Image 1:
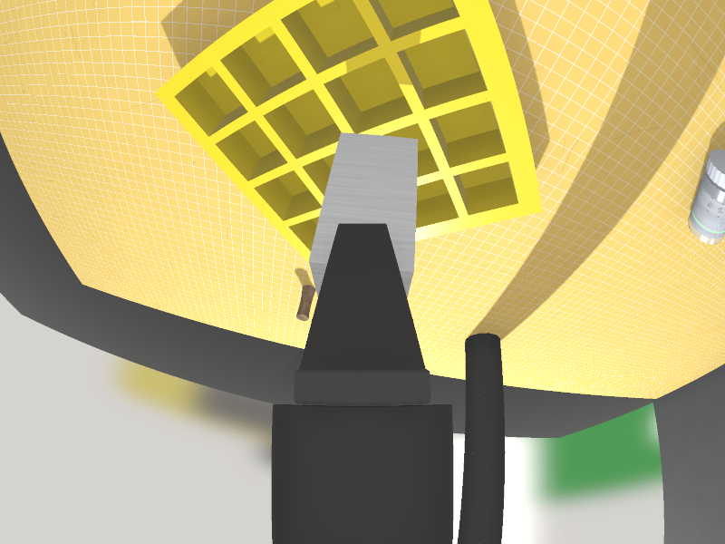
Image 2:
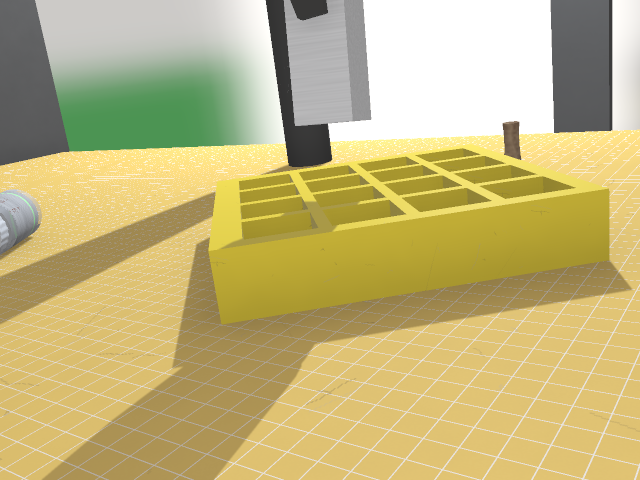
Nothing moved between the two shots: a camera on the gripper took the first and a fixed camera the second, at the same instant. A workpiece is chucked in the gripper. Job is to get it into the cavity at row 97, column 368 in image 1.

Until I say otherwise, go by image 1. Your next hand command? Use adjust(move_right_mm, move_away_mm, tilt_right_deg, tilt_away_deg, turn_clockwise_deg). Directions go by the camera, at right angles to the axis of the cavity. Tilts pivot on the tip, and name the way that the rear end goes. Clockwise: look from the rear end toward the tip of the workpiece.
adjust(-10.2, -13.6, -1, -6, -28)
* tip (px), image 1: (378, 163)
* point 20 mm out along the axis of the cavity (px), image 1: (364, 115)
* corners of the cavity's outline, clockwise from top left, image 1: (323, 84), (384, 57), (413, 113), (355, 134)
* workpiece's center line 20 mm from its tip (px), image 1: (373, 194)
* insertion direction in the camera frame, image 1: [0.11, -0.80, 0.59]
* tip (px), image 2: (334, 122)
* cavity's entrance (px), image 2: (347, 196)
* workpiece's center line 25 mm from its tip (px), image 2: (330, 76)
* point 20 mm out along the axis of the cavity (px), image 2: (343, 159)
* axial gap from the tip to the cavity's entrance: 38.4 mm
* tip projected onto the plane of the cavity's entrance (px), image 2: (342, 190)
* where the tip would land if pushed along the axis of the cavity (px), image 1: (383, 123)
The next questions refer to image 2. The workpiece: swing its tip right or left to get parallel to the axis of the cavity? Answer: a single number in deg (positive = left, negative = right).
-2
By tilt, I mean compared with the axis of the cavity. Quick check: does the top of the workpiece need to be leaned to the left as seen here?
Yes.
